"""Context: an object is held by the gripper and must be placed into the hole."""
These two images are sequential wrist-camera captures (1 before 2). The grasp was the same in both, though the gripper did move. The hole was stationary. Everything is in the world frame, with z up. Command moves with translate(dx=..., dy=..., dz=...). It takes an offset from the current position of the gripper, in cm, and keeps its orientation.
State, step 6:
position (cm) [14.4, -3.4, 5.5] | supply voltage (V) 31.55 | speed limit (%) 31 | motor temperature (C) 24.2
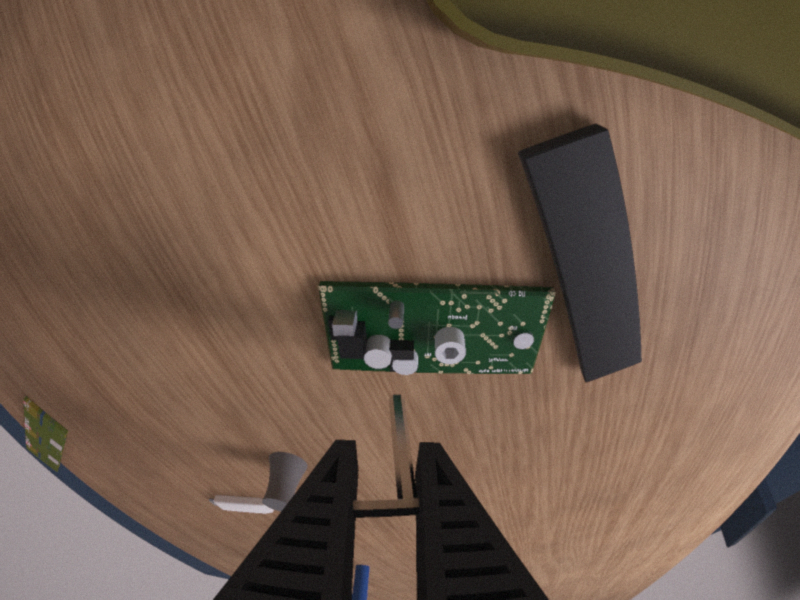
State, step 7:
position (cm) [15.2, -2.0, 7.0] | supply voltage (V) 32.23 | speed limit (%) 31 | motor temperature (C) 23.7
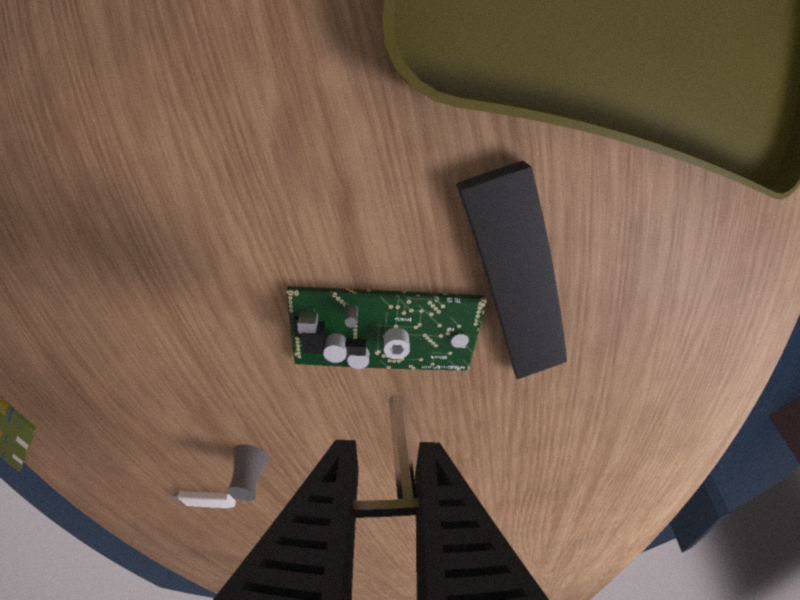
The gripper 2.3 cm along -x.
translate(dx=-2.3, dy=0.0, dz=0.0)
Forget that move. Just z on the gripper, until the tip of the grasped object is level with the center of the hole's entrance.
translate(dx=0.0, dy=0.0, dz=-2.2)
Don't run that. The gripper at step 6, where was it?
[14.4, -3.4, 5.5]
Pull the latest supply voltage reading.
32.23 V
